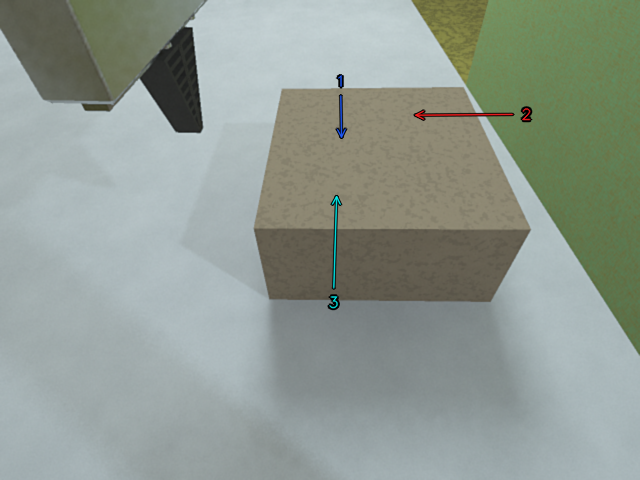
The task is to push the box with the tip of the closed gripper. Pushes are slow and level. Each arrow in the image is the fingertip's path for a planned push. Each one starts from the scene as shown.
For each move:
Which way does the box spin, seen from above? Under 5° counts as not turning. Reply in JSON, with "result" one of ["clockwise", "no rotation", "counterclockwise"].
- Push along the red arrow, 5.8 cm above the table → {"result": "counterclockwise"}
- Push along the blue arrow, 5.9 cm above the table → {"result": "counterclockwise"}
